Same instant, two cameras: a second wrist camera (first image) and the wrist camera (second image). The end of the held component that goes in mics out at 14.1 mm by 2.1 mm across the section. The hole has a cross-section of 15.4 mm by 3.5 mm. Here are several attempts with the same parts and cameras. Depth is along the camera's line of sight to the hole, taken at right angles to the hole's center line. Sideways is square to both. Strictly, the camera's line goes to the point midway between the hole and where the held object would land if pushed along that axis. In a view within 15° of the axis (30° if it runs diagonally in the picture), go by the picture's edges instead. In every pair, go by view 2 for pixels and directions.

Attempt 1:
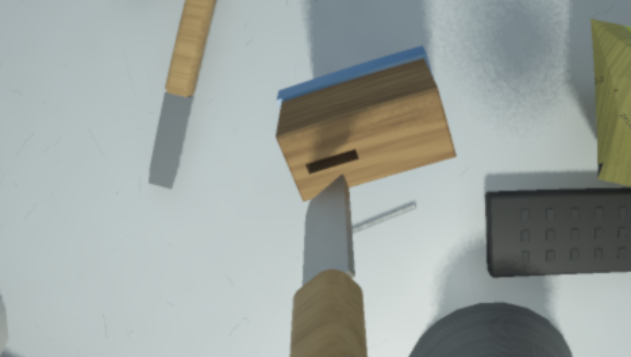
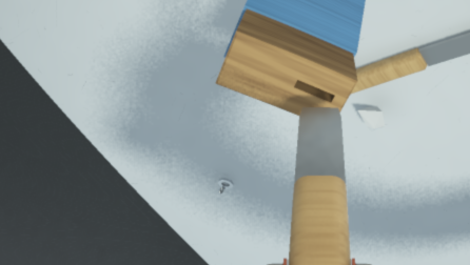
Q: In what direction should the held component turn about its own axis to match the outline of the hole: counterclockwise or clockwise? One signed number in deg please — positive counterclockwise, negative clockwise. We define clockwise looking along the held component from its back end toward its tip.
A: -25

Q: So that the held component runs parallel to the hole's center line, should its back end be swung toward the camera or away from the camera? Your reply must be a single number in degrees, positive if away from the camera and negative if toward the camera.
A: 0

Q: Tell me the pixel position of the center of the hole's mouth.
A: (314, 91)

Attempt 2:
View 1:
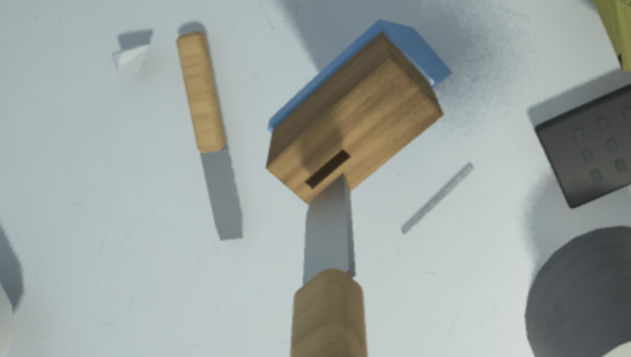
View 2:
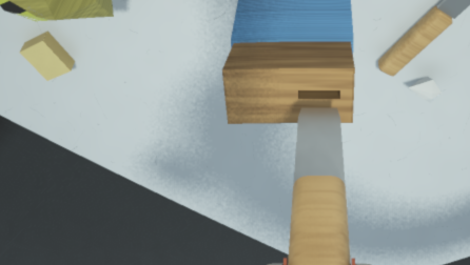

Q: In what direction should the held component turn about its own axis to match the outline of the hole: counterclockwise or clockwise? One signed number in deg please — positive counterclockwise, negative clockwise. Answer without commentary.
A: 0

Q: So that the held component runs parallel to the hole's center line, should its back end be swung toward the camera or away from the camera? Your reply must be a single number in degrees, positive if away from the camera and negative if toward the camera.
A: 0

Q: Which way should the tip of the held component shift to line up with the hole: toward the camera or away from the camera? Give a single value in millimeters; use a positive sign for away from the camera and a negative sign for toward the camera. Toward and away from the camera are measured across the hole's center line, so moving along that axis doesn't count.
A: 0.0

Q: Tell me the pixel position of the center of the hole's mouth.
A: (319, 94)

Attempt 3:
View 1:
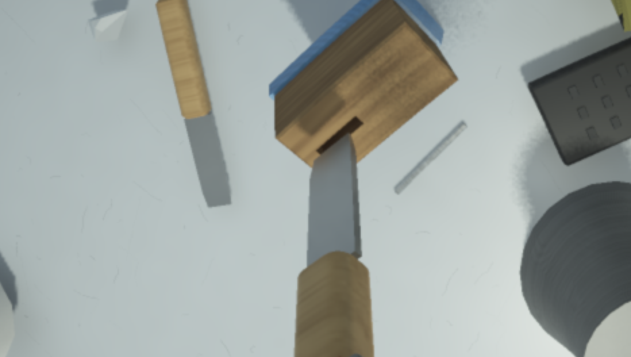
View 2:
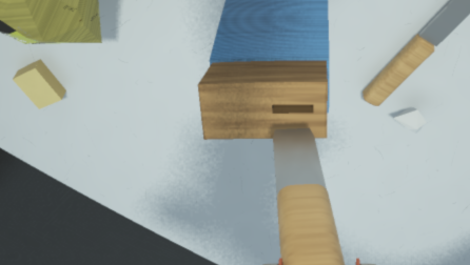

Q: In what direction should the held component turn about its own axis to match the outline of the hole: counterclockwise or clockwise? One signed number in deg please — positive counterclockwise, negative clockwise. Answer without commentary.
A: 0

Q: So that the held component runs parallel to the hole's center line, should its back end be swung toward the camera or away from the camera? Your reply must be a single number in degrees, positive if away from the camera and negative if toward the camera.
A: +1

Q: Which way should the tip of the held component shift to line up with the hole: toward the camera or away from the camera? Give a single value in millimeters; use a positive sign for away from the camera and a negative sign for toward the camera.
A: -3.8

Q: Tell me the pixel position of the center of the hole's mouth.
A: (292, 108)

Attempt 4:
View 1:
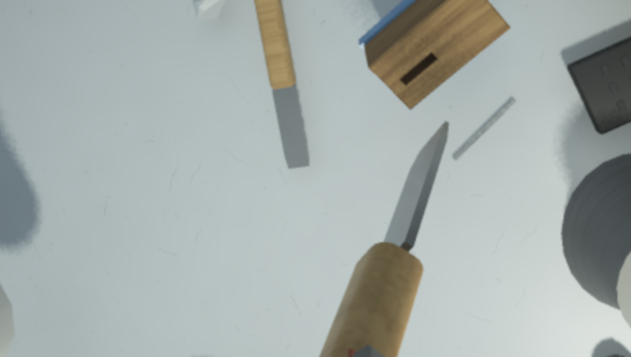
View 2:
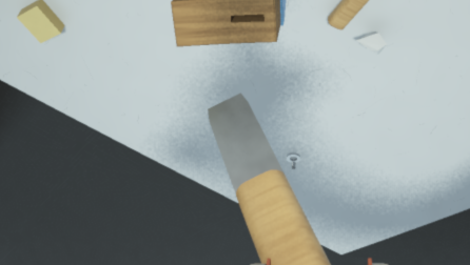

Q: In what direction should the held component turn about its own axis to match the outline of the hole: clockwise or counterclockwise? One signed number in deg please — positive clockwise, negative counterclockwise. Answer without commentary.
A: +17

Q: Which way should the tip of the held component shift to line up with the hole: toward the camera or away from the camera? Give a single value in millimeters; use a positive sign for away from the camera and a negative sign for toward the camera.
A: -6.2

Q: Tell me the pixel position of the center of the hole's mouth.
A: (247, 18)

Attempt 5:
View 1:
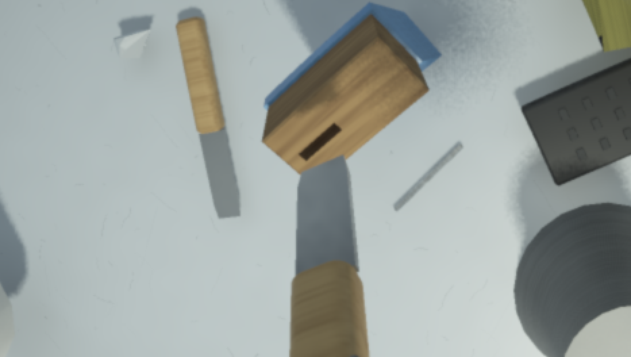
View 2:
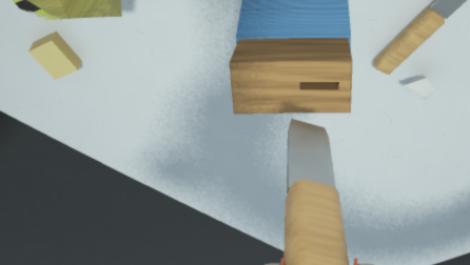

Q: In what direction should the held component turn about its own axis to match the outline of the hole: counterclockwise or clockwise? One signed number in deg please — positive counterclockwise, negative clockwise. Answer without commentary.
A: +18

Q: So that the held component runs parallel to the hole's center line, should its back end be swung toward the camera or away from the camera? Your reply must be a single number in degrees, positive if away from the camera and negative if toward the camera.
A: +4

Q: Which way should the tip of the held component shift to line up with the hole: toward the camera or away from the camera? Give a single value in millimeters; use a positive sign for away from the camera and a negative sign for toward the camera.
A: -3.2

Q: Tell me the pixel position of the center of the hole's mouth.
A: (319, 86)

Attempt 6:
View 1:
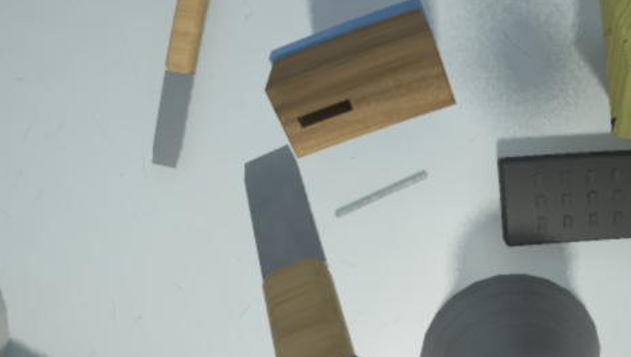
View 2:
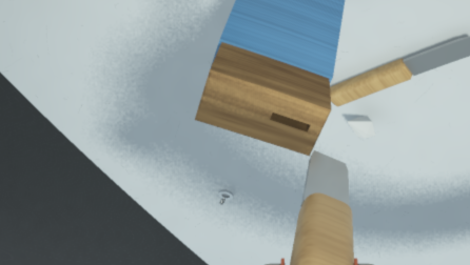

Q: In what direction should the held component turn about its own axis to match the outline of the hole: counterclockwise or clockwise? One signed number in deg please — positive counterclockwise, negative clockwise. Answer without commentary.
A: +1

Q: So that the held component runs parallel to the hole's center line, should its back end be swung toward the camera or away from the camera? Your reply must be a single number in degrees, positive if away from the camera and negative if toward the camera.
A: +15

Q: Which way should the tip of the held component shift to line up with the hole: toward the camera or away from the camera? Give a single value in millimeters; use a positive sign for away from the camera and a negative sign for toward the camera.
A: -6.1

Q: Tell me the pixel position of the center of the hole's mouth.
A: (290, 122)
